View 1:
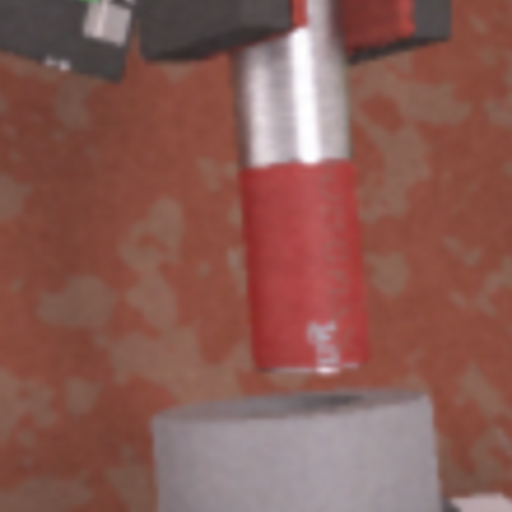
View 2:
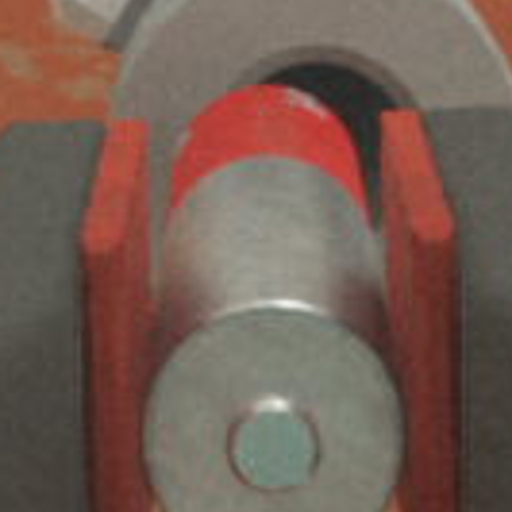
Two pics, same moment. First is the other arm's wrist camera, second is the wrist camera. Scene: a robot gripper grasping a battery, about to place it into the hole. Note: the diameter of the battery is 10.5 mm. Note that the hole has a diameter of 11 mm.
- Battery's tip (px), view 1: (311, 368)
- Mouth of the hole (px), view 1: (289, 403)
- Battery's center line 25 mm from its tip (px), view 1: (289, 92)
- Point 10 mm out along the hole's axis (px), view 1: (279, 291)
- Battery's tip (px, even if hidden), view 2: (264, 177)
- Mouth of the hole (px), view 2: (317, 161)
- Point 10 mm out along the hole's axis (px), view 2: (325, 202)
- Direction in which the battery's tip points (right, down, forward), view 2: [0.00, 0.00, 1.00]
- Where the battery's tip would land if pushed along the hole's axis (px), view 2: (263, 166)
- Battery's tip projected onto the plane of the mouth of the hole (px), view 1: (314, 399)
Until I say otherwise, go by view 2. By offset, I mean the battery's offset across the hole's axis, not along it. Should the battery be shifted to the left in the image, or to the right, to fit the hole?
It should be shifted to the right.
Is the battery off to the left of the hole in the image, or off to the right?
It's off to the left.
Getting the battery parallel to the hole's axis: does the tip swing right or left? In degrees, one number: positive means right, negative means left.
-0.8
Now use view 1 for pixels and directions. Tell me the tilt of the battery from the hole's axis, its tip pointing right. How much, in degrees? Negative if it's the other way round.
-0.7
